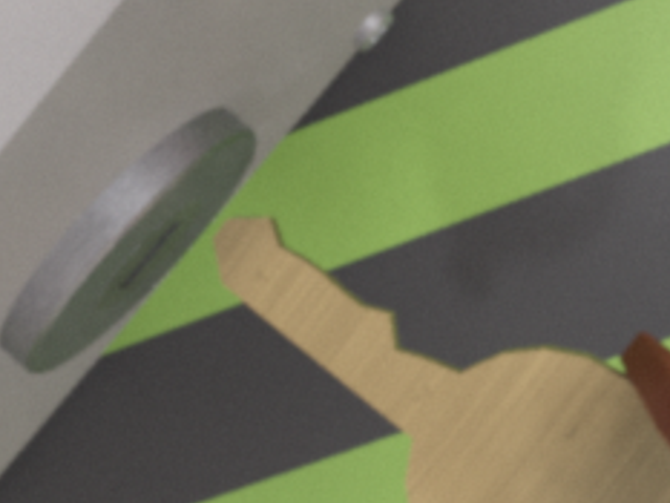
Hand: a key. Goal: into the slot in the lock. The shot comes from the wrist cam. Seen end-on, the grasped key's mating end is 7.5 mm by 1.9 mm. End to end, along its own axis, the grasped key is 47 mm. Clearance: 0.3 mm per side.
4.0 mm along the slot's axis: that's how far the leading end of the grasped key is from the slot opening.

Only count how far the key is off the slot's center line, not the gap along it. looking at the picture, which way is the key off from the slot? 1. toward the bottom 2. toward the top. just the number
2
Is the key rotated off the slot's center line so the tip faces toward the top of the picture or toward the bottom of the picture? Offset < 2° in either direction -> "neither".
down
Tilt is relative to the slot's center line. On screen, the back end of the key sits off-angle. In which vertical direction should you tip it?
Down
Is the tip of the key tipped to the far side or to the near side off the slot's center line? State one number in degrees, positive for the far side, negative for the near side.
6
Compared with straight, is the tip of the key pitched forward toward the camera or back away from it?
The tip is pitched back away from the camera.
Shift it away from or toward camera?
Away
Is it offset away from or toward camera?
Toward
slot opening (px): (149, 254)
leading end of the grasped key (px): (223, 228)
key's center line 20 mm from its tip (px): (400, 370)
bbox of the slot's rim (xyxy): [117, 220, 181, 289]
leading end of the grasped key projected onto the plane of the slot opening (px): (190, 198)
